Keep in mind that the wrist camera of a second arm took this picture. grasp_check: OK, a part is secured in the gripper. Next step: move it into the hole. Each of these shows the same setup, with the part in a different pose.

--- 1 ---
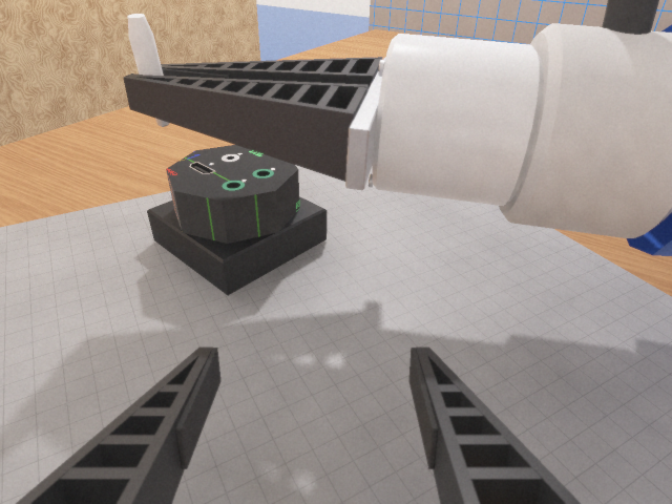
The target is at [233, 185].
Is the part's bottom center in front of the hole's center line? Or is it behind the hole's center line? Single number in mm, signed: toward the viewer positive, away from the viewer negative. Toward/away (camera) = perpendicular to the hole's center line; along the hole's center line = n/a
-11

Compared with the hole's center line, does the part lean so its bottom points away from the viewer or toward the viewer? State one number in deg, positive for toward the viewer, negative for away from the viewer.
-6
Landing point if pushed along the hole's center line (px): [175, 180]

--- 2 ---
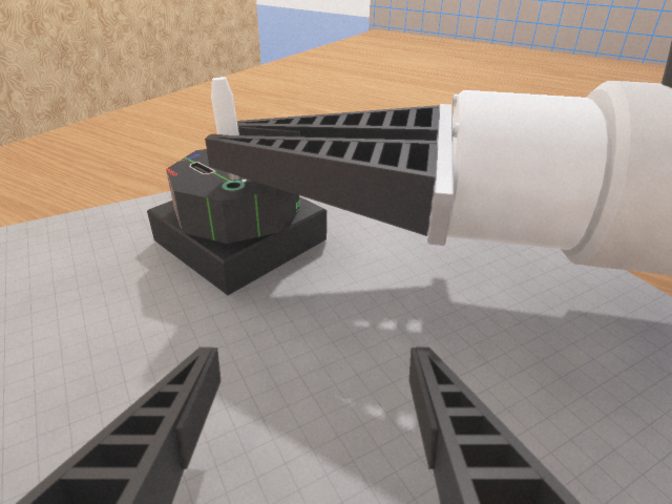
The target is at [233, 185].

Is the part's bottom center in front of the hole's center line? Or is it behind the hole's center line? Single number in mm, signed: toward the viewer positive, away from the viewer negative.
1

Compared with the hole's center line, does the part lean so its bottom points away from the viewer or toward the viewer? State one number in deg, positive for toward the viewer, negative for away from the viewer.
7
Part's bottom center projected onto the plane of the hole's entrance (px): [236, 185]

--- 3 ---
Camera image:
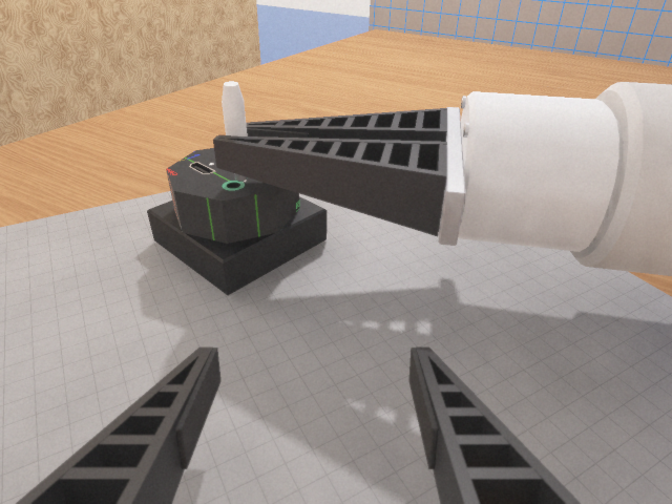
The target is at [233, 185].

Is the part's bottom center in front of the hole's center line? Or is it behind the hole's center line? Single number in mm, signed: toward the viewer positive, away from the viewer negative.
0

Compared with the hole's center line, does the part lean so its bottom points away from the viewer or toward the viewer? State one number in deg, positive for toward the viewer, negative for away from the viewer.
-3
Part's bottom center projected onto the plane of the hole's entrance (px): [241, 184]

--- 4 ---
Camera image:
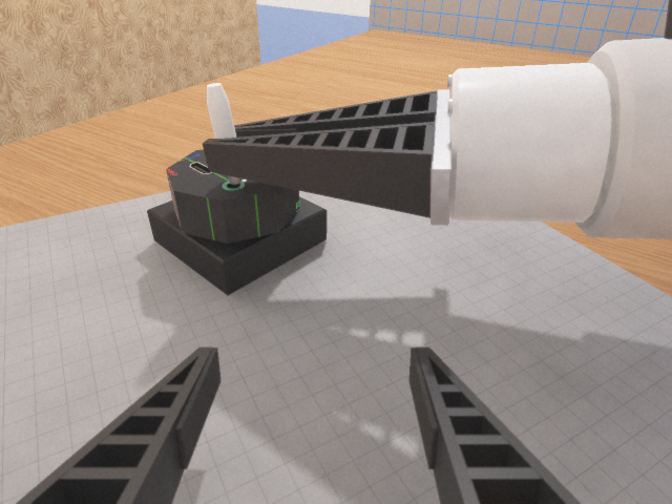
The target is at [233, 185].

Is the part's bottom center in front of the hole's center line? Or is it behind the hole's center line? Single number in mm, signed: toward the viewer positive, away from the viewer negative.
1

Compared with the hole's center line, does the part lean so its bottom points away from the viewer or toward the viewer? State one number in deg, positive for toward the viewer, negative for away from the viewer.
4
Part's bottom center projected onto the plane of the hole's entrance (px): [236, 185]

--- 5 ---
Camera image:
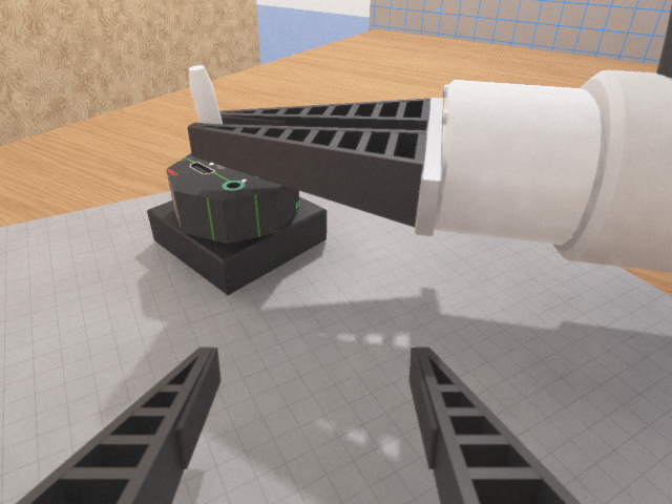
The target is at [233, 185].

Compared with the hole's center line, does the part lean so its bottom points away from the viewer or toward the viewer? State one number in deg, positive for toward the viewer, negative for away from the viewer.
-2
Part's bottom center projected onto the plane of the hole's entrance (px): [225, 186]

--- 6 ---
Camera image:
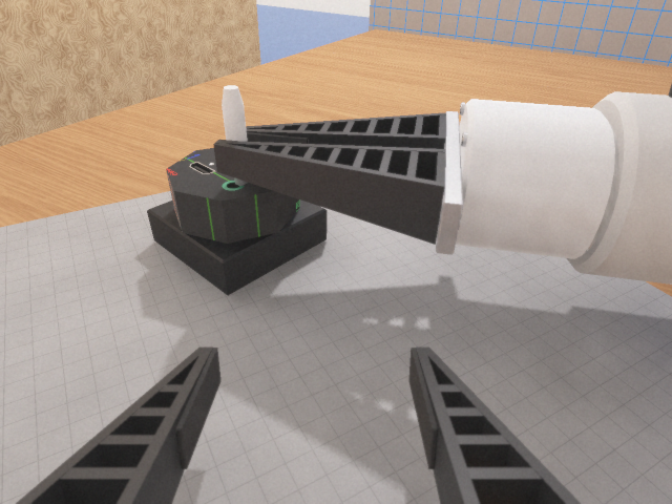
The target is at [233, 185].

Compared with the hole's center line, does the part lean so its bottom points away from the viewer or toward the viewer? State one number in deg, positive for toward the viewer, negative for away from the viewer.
0
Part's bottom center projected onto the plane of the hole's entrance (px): [241, 184]
